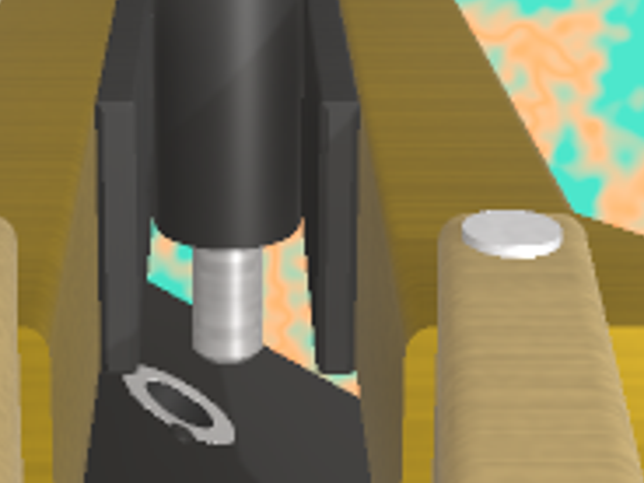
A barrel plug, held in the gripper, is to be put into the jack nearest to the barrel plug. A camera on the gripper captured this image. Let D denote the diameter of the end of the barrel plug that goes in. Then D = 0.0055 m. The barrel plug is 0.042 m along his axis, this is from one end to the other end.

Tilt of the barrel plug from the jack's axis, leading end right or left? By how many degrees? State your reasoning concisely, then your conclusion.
Leading end at [227, 353]
20 mm back along its center line: [227, 110]
If it were straight, that would be at [361, 138]
The difference has a component of 127.1 px left
At about 13.23 px/mm, that's 127.1 / 13.23 = 9.6 mm
Its tail end leans asin(9.6 / 20) = 29° that way, so its leading end points right
Answer: 29 deg right
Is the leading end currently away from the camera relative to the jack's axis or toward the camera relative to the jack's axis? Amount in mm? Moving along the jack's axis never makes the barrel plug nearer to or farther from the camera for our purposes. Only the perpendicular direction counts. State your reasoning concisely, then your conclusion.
Leading end at [227, 353], jack at [179, 404]
Gap along the axis ≈ 5.1 mm
Pushed straight in, it lands at [194, 406]
Its miss has a component of 6.6 px away from the camera
Scale that way ≈ 4.19 px/mm
Offset = 6.6 / 4.19 = 1.6 mm
Answer: 1.6 mm away
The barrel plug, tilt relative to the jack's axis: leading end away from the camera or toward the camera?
away
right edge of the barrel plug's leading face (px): [251, 355]
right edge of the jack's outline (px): [212, 426]
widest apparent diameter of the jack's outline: 79 px
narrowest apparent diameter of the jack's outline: 26 px
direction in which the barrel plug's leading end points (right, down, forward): [0.00, 0.96, 0.29]
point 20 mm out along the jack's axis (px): [312, 189]
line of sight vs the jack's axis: 71 deg
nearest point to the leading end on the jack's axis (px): [212, 350]
